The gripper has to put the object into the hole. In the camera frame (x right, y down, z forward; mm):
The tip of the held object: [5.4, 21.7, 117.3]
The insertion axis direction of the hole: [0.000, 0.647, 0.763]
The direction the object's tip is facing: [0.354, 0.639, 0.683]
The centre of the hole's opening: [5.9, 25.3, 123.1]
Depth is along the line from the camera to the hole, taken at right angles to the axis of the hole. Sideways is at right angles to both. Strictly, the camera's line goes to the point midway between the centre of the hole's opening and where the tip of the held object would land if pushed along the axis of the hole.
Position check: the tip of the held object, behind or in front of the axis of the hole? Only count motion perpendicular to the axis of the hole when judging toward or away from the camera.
In front
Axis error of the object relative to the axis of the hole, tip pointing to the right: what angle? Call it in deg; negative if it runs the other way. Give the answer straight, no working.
21
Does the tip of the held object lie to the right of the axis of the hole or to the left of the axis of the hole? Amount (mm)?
Left, 0.3 mm
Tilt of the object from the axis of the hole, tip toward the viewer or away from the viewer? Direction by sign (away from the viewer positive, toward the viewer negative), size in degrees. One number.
-1
